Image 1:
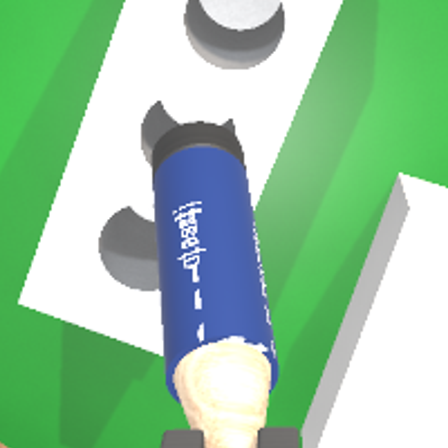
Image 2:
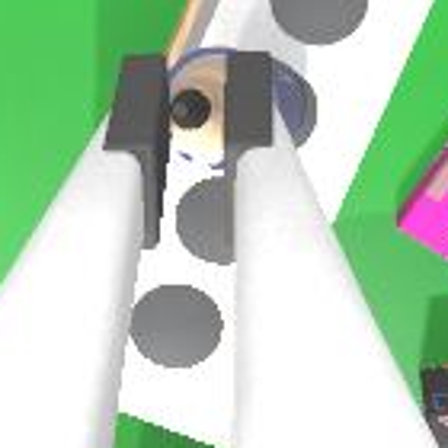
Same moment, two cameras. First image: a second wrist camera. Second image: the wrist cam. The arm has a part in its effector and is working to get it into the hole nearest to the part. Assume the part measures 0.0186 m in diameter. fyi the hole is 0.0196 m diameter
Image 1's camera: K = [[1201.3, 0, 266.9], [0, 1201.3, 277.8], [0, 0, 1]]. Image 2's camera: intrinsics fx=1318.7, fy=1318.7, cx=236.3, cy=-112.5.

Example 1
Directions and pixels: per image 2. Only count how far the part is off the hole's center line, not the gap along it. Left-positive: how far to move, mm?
-1.9 mm
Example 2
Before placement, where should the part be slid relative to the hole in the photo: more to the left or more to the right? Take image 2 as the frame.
It should be slid more to the right.
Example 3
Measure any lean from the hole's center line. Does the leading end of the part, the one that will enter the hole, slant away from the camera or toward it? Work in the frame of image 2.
away
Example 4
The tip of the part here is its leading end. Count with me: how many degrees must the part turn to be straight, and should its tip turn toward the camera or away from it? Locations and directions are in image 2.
20 degrees, toward the camera.
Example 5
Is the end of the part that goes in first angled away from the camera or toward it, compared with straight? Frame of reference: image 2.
away
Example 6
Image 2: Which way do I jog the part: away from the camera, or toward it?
away
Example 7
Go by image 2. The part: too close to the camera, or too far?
Too close
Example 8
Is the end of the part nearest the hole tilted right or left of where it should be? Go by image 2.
right
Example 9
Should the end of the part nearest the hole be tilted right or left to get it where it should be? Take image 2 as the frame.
left
